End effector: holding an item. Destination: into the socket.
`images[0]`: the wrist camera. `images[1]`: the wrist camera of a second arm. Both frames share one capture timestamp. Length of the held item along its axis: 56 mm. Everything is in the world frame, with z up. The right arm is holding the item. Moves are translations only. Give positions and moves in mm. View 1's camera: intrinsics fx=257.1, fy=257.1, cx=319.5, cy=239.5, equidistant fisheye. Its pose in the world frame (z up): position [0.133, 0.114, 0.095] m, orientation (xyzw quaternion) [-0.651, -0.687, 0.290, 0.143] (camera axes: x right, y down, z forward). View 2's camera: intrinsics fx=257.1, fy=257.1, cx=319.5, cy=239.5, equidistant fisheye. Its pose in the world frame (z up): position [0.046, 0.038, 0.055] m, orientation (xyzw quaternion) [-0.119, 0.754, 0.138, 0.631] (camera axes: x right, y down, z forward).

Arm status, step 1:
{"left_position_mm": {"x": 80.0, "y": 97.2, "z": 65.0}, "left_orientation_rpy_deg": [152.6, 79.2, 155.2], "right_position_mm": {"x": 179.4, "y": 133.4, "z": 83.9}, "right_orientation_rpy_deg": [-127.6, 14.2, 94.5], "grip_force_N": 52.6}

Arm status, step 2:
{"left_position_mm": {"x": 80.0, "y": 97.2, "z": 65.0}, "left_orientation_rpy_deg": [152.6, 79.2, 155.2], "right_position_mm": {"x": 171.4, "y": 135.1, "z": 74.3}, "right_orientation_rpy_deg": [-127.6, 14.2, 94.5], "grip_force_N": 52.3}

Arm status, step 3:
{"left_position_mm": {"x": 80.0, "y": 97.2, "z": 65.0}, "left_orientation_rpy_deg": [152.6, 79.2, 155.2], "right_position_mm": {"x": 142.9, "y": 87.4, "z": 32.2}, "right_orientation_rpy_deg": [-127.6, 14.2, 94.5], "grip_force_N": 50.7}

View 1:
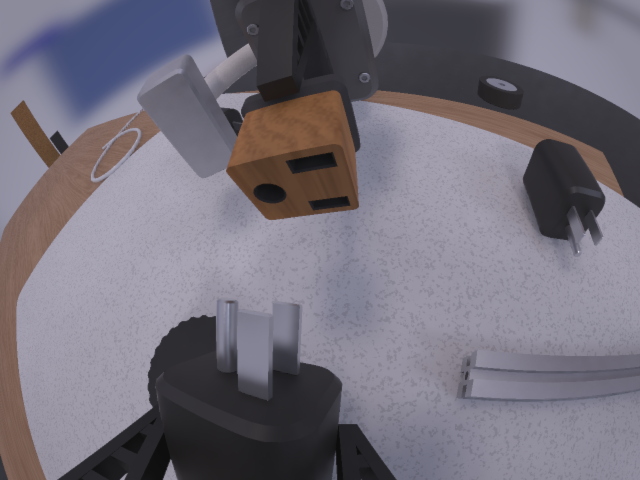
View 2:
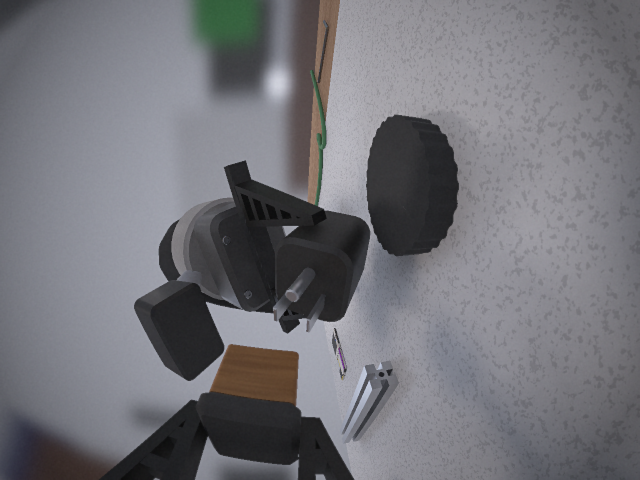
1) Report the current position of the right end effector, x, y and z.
{"x": 142.9, "y": 87.4, "z": 32.2}

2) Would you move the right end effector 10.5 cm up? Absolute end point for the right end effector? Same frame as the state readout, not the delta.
{"x": 142.9, "y": 87.4, "z": 137.2}

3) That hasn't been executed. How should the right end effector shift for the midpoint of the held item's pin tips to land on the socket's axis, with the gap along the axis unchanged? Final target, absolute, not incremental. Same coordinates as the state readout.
{"x": 143.5, "y": 97.3, "z": 39.0}
